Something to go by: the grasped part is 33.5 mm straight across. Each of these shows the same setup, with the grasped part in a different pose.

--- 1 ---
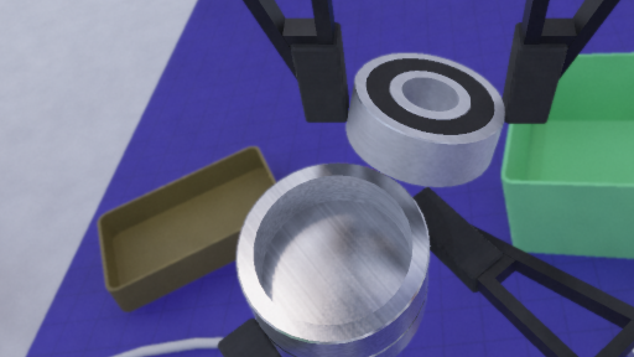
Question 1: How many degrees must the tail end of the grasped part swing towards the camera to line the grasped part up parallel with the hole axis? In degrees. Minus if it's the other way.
18
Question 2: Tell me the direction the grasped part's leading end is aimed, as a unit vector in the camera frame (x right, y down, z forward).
[-0.18, 0.83, 0.53]

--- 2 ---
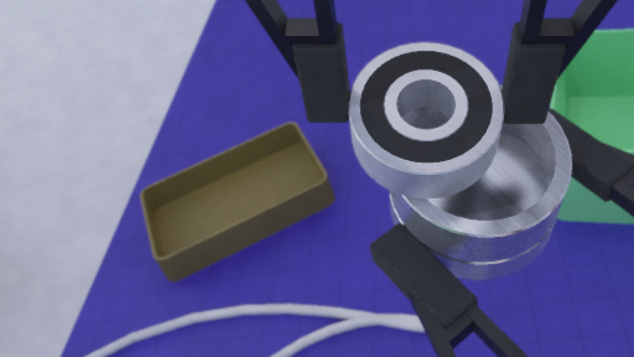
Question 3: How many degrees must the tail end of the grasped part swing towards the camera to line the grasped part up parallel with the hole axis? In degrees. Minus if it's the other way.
-4
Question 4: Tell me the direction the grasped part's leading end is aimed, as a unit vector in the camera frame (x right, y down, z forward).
[0.03, 0.57, 0.82]

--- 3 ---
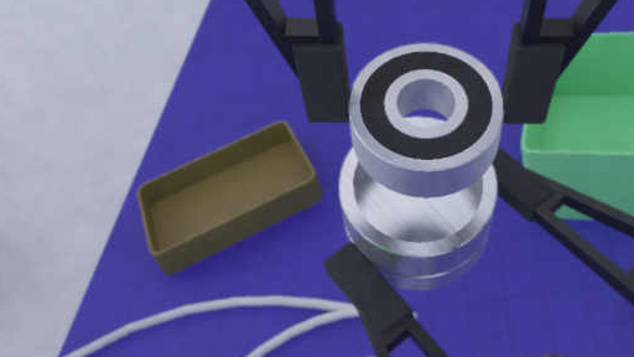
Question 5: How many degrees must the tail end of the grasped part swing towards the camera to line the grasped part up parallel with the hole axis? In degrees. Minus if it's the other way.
0
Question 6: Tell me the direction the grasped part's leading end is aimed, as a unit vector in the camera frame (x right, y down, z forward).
[0.03, 0.61, 0.79]

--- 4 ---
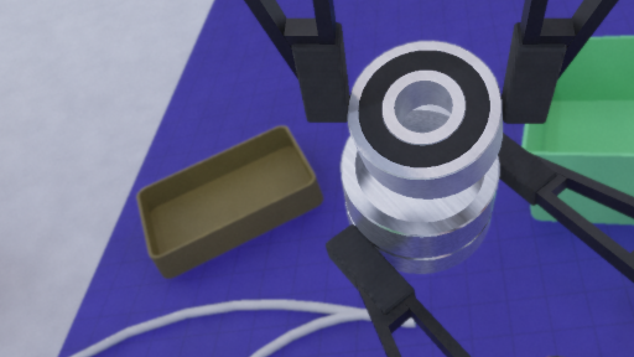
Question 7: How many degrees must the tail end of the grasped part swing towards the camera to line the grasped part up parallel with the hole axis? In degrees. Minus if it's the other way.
-9
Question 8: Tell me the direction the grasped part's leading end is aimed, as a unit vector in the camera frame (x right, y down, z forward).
[0.16, 0.50, 0.85]

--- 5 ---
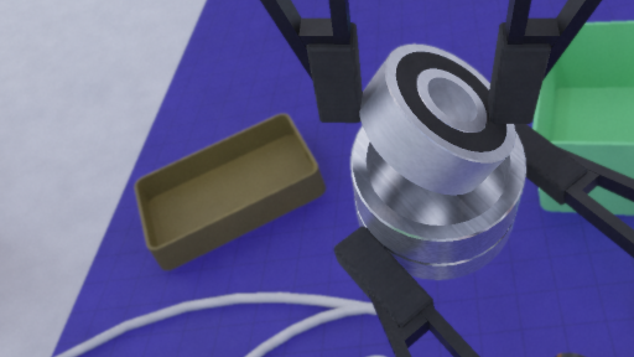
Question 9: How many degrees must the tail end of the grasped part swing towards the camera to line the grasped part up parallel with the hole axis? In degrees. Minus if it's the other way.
15
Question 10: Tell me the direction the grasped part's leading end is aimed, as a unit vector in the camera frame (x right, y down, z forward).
[-0.49, 0.67, 0.56]

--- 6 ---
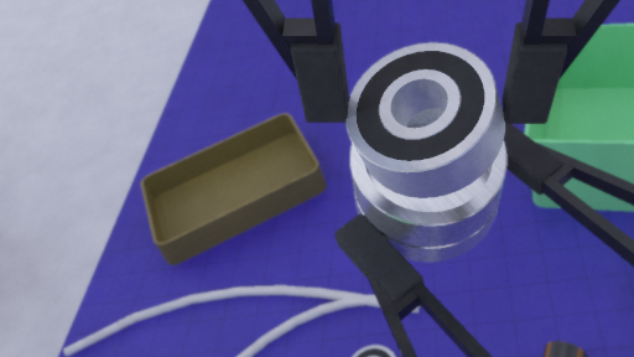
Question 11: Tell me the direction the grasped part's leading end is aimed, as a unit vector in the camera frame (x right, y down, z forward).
[0.28, 0.59, 0.75]

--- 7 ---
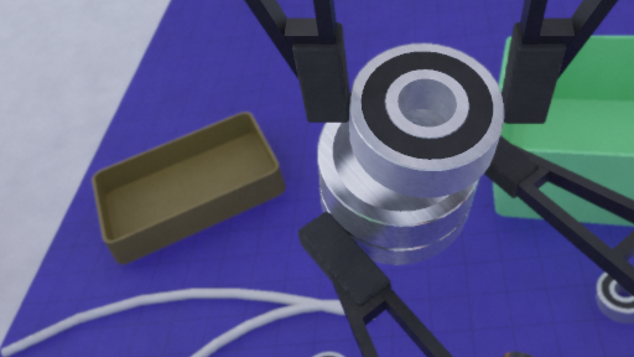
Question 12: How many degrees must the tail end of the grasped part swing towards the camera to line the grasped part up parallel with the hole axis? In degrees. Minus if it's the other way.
0
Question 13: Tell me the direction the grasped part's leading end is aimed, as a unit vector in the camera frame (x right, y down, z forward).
[-0.04, 0.62, 0.79]

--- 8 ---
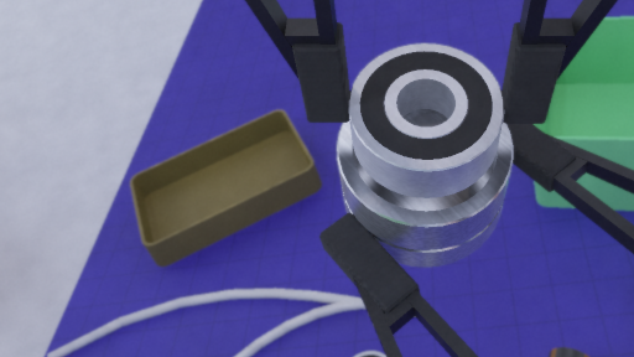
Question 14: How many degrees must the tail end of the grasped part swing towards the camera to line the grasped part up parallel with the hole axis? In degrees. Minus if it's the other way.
0
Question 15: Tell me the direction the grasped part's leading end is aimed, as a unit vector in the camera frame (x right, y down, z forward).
[0.03, 0.61, 0.79]
